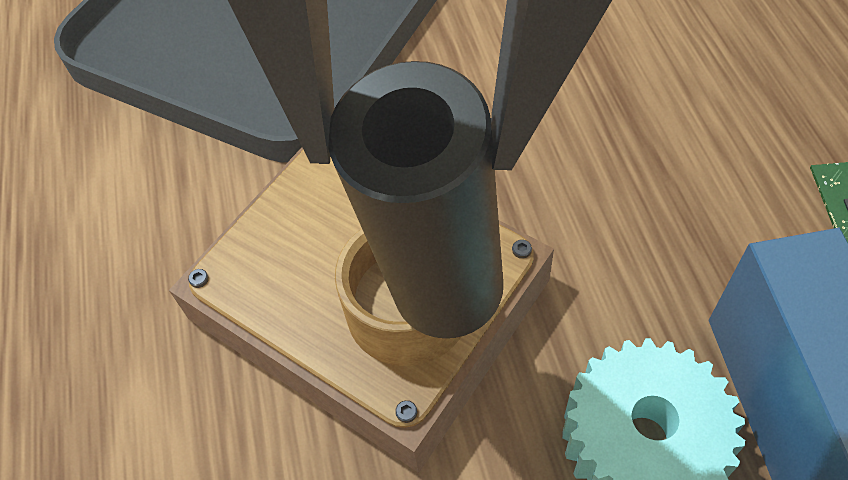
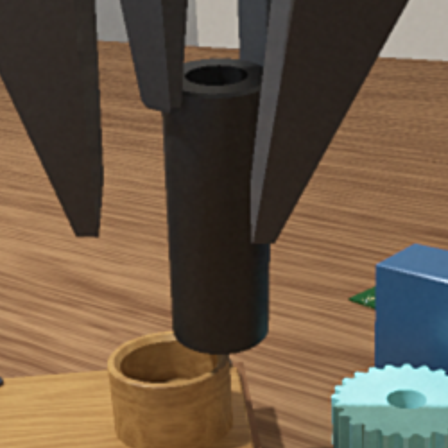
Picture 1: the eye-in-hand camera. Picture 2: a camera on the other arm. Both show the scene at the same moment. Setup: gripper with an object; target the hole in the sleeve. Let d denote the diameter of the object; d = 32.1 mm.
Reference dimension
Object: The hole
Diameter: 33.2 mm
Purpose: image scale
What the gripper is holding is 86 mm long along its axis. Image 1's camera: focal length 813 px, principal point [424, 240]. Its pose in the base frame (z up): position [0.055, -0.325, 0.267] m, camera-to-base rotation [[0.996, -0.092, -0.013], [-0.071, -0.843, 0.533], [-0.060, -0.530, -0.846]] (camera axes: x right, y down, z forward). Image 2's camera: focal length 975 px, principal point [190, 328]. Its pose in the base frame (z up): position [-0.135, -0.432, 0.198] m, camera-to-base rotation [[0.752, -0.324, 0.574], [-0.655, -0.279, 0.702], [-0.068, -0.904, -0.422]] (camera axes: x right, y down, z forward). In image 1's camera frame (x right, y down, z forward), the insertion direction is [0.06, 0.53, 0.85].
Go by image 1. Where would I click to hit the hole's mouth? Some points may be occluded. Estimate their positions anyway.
[401, 270]
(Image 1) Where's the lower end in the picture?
[447, 284]
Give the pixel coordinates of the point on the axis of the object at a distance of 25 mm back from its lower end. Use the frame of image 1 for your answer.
[439, 250]
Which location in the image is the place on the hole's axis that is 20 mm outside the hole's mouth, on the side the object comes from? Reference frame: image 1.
[395, 235]
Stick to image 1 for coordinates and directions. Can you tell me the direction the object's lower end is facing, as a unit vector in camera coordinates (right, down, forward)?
[0.12, 0.41, 0.91]
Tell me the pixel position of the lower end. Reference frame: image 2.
[220, 327]
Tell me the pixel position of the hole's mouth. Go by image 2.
[168, 357]
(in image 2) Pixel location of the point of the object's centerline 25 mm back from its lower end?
[219, 261]
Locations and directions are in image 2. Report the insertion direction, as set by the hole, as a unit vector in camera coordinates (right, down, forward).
[0.07, 0.90, 0.42]
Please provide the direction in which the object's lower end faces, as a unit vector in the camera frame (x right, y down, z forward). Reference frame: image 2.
[0.03, 0.84, 0.55]
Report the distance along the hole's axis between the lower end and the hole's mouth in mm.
10 mm
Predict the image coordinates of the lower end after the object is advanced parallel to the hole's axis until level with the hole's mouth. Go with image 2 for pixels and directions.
[222, 354]
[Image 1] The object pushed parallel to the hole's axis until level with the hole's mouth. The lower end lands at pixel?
[448, 301]
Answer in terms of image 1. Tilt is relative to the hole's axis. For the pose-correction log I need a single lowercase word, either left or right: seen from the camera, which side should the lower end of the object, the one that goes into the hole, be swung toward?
left
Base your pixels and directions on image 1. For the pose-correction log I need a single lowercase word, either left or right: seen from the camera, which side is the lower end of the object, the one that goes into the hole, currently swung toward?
right
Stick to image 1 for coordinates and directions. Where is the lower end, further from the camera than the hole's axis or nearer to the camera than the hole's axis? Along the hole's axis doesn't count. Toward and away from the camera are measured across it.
nearer
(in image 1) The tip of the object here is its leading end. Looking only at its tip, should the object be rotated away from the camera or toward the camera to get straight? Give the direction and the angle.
Toward the camera, 7°
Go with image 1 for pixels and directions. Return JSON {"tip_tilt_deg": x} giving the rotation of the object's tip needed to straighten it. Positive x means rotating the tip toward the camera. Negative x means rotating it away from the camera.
{"tip_tilt_deg": 7}
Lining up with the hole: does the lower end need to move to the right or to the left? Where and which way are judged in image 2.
left
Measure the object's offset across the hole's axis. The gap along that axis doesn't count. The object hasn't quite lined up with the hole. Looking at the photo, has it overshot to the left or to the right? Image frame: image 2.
It has overshot to the right.
